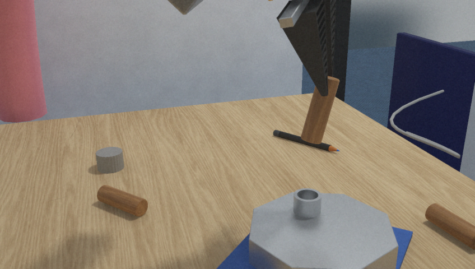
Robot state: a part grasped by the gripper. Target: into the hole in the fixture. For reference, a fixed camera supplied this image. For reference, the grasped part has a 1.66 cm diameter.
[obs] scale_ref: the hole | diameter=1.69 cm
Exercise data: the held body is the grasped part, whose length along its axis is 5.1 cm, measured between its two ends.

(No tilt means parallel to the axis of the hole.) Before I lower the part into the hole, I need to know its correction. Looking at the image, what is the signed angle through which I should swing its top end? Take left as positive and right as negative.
13°

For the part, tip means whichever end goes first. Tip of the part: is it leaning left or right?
Left.

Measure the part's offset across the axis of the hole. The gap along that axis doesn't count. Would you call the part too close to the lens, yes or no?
No

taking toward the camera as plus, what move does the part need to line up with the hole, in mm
+7.2 mm

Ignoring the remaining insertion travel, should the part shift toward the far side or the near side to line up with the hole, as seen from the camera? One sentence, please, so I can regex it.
It should shift toward the near side.

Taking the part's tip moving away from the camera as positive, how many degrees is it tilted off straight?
-10°
